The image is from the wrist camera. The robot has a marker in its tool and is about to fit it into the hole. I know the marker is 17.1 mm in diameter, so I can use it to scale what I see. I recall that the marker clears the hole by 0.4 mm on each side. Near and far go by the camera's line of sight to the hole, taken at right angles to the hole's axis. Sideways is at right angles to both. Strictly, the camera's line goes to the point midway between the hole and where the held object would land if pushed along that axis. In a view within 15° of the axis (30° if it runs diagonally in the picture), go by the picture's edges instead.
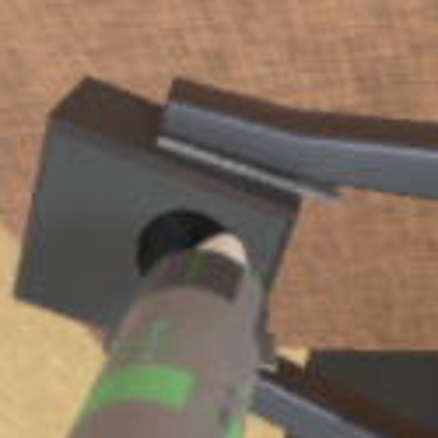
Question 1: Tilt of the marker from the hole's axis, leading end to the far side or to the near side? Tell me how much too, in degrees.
1° to the far side
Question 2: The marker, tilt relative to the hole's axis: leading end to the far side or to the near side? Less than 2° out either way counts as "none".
none
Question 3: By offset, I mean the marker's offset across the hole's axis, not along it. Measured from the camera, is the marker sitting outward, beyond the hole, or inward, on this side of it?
Inward
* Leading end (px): (231, 234)
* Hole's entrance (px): (188, 260)
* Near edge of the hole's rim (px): (206, 214)
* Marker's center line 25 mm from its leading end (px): (209, 297)
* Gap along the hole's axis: 14.7 mm
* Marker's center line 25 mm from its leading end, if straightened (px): (208, 300)
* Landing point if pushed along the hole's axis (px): (243, 202)
